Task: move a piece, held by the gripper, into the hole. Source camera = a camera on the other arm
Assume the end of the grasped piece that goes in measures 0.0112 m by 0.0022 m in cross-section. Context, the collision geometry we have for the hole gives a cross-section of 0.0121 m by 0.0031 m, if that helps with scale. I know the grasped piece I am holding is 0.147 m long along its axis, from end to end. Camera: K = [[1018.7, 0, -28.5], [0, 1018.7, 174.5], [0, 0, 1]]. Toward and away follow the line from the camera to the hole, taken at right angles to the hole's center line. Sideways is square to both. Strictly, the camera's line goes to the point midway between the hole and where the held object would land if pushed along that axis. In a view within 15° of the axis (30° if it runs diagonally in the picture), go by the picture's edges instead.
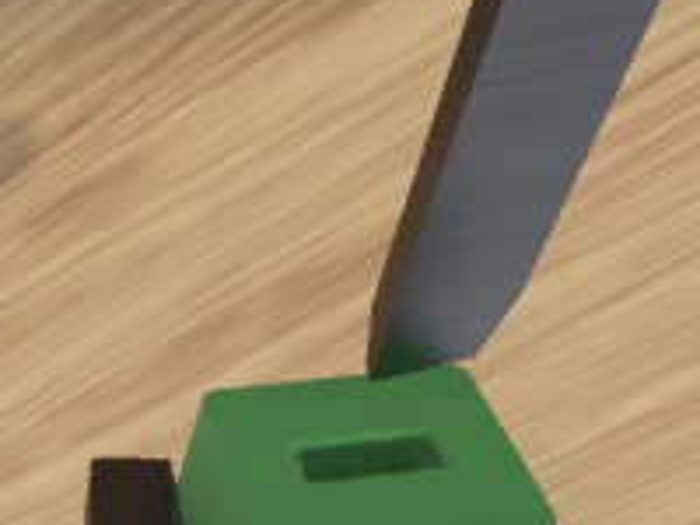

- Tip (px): x=420, y=364
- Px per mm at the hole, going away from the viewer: 9.5
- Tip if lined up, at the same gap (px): x=400, y=399
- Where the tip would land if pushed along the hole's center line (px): x=391, y=419
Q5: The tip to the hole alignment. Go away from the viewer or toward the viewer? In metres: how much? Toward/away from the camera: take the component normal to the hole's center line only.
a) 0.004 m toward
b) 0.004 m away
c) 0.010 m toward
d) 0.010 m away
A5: a
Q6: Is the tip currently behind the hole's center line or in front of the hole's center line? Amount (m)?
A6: Behind, 0.004 m
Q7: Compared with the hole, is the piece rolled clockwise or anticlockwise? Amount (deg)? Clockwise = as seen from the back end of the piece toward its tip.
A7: Anticlockwise, 6°
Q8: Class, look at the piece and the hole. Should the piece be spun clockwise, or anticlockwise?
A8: clockwise
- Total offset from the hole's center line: 0.004 m
